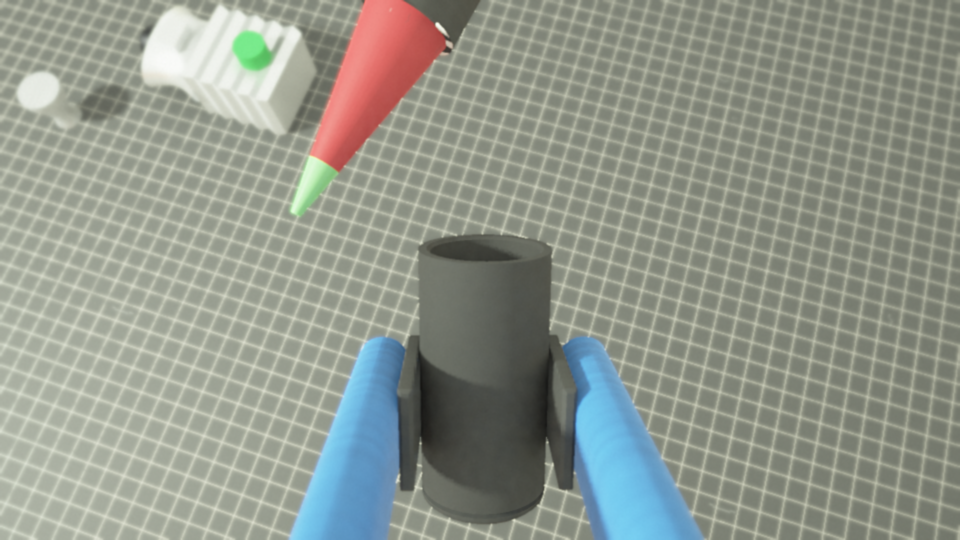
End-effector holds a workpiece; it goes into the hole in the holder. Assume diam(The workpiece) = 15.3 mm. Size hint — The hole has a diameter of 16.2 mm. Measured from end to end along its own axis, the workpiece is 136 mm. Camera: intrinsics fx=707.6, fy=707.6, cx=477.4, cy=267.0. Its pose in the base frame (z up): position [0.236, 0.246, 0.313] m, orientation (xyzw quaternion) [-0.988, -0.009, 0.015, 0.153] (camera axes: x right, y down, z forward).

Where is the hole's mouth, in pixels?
[485, 247]
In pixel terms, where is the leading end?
[295, 214]
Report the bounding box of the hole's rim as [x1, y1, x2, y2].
[430, 236, 540, 260]
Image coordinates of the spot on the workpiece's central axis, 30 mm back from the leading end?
[399, 35]
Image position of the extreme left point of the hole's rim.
[429, 248]
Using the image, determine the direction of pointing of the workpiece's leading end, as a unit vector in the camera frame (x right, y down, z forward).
[-0.47, 0.87, -0.11]
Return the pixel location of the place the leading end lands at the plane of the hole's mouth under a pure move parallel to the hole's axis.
[297, 251]
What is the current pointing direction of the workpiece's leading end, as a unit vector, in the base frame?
[-0.46, -0.88, -0.15]
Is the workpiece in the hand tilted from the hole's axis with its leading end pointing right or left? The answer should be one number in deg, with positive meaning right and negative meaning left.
-30
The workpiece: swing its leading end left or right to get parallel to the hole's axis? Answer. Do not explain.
right
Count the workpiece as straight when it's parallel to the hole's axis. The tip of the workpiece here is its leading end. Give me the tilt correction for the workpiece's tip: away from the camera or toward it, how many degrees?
Away from the camera, 18°
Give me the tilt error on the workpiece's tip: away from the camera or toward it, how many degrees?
Toward the camera, 18°
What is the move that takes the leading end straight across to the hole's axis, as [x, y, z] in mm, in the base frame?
[26.6, 1.9, -3.1]
